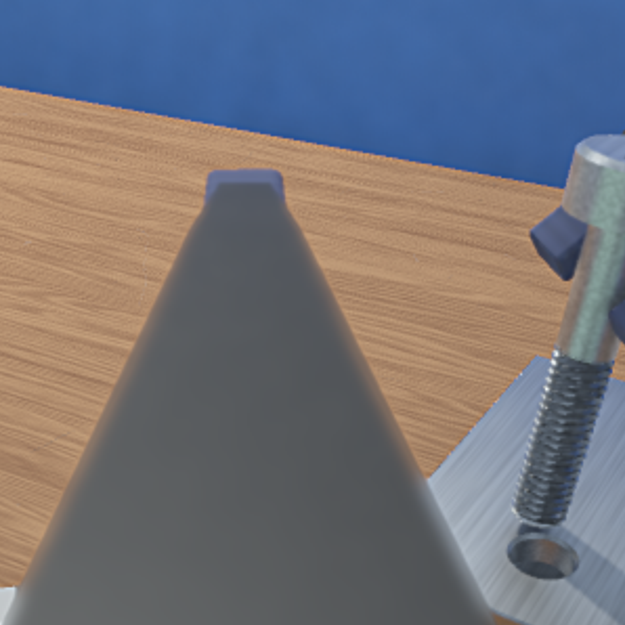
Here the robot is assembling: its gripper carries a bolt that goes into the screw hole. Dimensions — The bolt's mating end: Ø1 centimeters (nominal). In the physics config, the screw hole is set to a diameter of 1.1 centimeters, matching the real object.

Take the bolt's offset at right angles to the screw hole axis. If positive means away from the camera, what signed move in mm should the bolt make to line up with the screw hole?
-8 mm
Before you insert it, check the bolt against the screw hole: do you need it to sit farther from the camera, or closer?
Closer
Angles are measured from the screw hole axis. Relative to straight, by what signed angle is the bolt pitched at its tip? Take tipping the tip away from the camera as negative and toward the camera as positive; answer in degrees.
+5.2°
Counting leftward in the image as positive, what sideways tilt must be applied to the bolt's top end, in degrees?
3.4°
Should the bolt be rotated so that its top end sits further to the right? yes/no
no
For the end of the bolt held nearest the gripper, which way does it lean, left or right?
right
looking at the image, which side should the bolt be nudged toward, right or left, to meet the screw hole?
right
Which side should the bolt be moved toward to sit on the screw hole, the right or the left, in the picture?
right
